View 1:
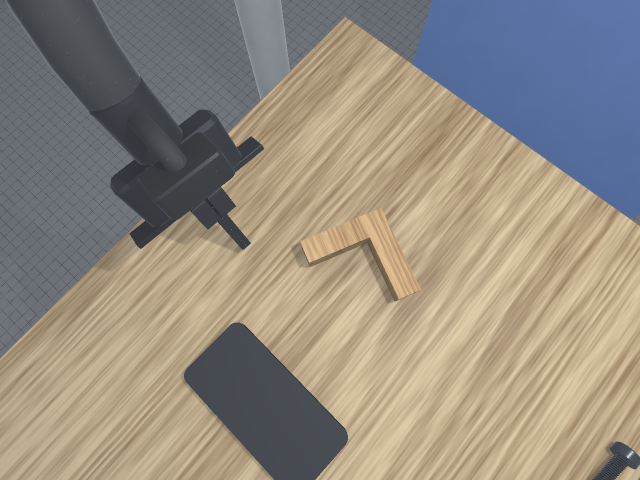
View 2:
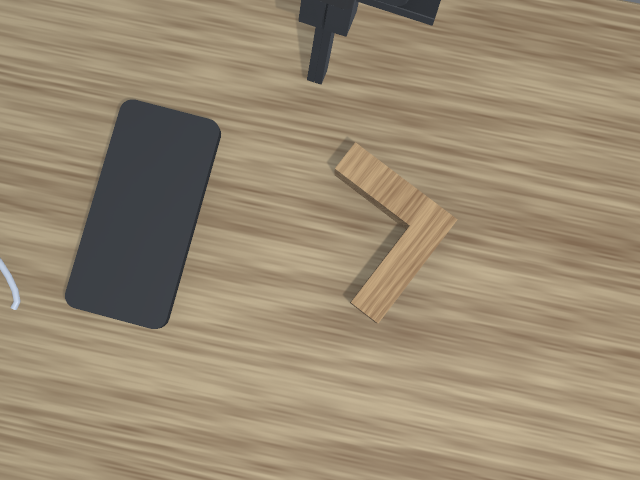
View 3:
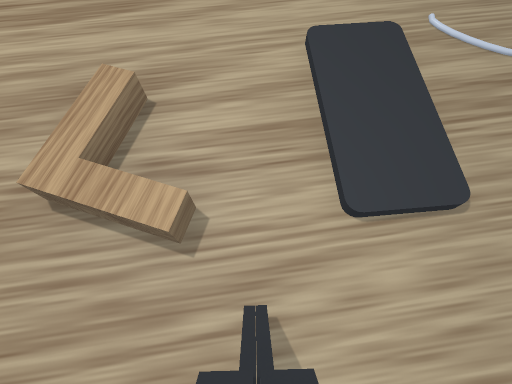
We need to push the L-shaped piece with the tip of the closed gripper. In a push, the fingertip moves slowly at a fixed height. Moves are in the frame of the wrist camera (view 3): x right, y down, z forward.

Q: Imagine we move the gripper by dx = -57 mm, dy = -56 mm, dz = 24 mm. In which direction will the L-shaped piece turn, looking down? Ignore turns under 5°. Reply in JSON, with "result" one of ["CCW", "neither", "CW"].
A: {"result": "neither"}

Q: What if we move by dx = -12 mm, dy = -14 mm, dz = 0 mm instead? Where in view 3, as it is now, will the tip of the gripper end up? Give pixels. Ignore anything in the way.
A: [231, 292]

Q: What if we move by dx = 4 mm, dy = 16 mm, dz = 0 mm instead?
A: [263, 353]

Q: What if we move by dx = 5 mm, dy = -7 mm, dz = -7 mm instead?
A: [266, 311]
